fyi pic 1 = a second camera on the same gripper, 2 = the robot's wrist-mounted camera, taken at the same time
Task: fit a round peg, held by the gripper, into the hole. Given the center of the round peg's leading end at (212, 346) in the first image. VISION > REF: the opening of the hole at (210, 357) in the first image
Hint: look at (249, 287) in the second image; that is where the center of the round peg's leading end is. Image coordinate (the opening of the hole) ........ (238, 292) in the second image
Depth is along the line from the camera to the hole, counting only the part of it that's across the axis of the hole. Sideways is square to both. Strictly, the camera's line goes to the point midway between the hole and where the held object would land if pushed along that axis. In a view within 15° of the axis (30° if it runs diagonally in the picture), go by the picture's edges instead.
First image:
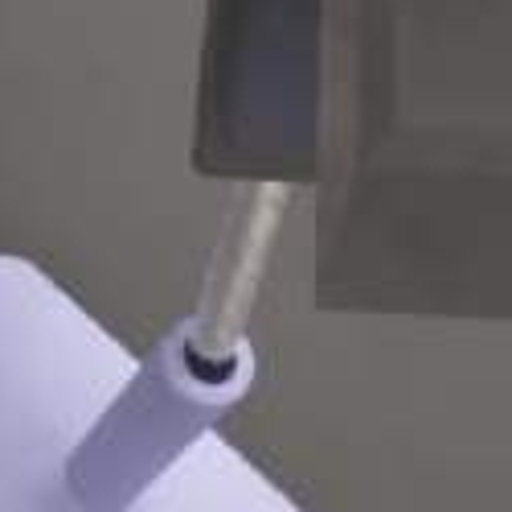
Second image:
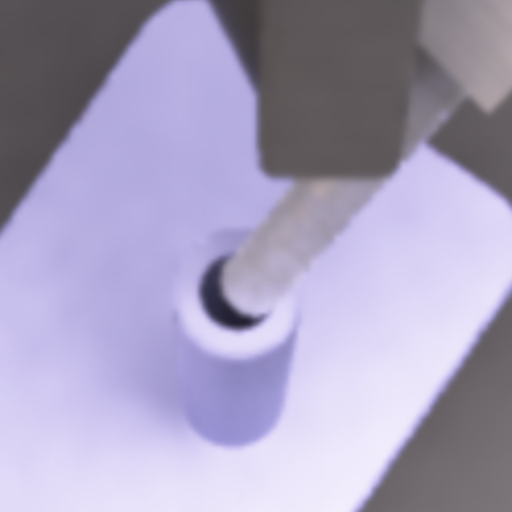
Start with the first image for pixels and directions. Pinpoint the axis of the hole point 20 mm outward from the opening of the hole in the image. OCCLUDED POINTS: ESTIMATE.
(300, 258)

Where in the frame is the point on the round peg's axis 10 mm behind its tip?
(237, 266)

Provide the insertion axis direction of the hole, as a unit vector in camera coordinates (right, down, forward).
[-0.28, 0.25, 0.93]

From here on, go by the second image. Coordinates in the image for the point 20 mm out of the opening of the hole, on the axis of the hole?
(242, 204)

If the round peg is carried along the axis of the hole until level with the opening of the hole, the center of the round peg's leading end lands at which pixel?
(249, 290)

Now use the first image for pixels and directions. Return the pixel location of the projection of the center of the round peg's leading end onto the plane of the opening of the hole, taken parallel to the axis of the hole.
(209, 349)

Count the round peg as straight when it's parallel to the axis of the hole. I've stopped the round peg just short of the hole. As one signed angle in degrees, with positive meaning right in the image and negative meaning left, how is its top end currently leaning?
-17°

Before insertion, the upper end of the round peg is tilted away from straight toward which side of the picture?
Left

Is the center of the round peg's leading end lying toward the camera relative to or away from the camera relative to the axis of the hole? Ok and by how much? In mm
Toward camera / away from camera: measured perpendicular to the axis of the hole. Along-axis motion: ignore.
away, 0.6 mm

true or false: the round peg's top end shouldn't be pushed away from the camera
true

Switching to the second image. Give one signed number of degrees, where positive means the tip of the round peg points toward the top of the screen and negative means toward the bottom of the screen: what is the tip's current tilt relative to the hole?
-8
